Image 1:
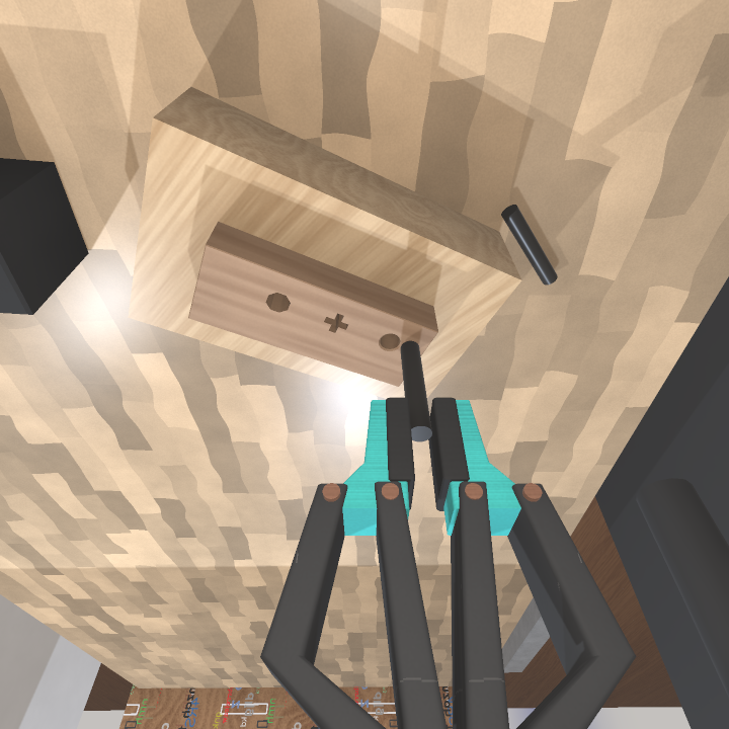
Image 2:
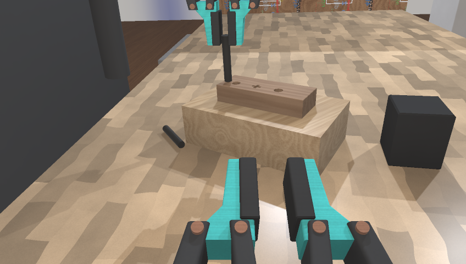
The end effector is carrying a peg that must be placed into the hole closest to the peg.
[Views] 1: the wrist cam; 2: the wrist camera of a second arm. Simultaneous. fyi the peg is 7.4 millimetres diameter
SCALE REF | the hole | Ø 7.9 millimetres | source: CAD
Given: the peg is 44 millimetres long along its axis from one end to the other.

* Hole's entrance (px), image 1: (390, 342)
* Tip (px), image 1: (409, 348)
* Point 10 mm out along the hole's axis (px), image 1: (391, 359)
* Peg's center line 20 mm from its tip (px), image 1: (414, 383)
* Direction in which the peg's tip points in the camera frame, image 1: [-0.01, -0.64, 0.77]
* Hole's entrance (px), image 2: (235, 83)
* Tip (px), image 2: (228, 80)
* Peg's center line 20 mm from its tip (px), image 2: (227, 60)
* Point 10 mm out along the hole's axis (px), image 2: (235, 72)
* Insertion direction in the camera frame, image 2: [0.04, 0.88, 0.46]
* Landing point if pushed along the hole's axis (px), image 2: (228, 82)
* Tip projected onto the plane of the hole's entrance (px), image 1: (409, 345)

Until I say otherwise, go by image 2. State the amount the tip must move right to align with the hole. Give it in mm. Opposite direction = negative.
+7.3

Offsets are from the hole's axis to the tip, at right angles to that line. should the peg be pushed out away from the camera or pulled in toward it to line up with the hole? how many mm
pulled in toward the camera, 2.6 mm

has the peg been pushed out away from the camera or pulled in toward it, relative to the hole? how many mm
pushed out away from the camera, 2.6 mm

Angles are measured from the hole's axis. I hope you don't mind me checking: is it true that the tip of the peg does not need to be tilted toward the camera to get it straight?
No

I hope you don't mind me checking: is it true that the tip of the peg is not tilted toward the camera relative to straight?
Yes

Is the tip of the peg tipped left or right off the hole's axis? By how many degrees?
1° right

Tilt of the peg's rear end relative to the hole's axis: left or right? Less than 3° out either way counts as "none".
none
